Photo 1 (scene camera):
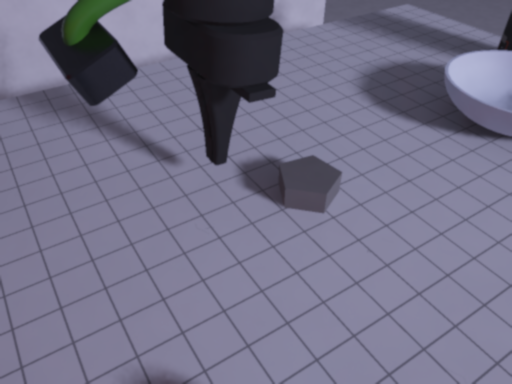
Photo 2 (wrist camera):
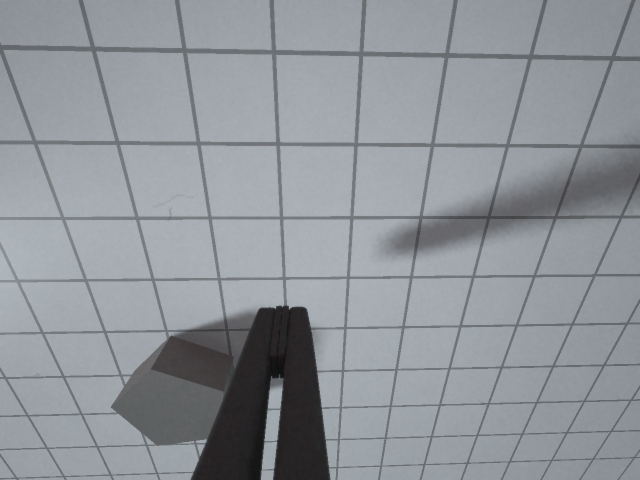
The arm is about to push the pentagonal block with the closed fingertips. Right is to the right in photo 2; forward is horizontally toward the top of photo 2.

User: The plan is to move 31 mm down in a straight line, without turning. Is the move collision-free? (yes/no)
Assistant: no
